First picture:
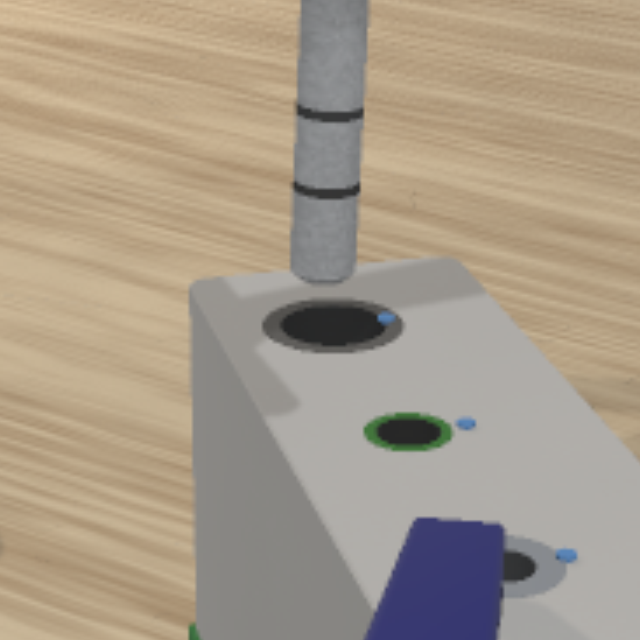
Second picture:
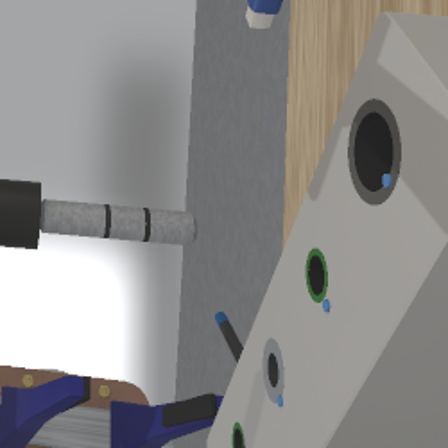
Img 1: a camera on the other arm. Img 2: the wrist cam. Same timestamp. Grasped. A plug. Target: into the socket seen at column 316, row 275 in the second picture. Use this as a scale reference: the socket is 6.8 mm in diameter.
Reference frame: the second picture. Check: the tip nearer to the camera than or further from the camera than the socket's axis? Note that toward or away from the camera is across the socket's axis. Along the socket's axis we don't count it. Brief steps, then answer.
The second picture: tip at (194, 229), socket at (316, 275)
The first picture: tip at (322, 277), socket at (408, 432)
Let g be the gap along the axis, d the offset away from the second picture's camera, and s the offset downward in the second picture
s ≈ -5.6 mm
In the second picture it looks 20.8 mm out along the axis: 0.93 g + 0.37 d + 0.01 s = 20.8
In the first picture it looks 14.8 mm out along the axis: 0.9 g - 0.39 d - 0.18 s = 14.8
Solving: g = 19.0 mm, d = 8.5 mm
So: Further
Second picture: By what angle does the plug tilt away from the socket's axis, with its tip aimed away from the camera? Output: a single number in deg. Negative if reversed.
2
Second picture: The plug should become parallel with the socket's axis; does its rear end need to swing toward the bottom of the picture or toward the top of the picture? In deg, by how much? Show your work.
Tip at (194, 229)
30 mm back along its center line: (38, 215)
If it were straight, that would be at (38, 211)
The difference has a component of 4.3 px toward the bottom of the picture
At about 5.28 px/mm, that's 4.3 / 5.28 = 0.8 mm
Its rear end leans asin(0.8 / 30) = 2° that way, so its tip points toward the top of the picture
So: Up, 2 deg
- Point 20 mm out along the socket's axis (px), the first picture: (411, 249)
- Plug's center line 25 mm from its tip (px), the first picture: (333, 24)
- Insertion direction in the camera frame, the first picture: [-0.03, 0.93, 0.37]
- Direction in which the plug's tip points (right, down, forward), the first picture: [-0.07, 0.93, 0.35]
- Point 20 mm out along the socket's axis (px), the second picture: (200, 261)
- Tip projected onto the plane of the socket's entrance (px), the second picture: (296, 240)
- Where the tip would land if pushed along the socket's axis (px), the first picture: (321, 454)
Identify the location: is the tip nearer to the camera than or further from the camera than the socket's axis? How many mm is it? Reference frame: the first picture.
Nearer, 5.4 mm
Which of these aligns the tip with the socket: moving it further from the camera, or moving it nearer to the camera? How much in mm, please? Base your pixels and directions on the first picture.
Further, 5.4 mm
